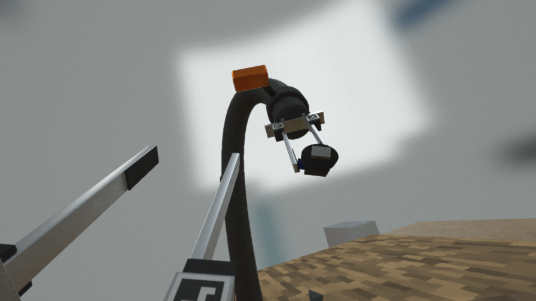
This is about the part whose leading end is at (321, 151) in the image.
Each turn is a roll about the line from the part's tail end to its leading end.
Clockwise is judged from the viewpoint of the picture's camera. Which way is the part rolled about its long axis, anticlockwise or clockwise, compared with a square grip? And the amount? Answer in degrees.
21° clockwise
